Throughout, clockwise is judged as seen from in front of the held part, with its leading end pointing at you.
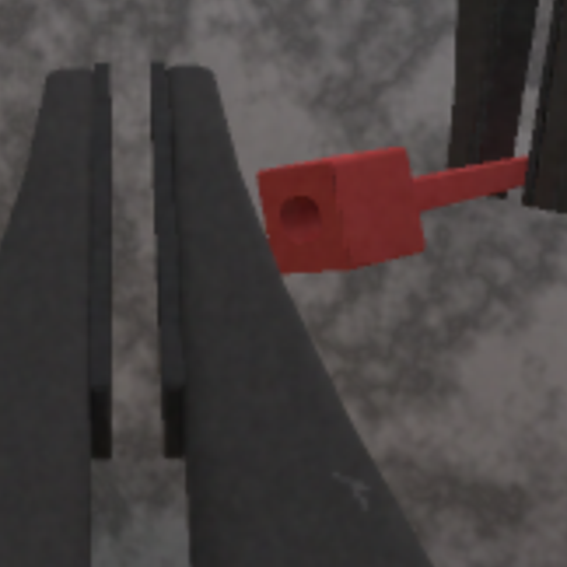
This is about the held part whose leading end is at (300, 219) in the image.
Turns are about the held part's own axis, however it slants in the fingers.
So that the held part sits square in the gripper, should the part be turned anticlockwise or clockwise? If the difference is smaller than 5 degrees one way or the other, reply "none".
Clockwise
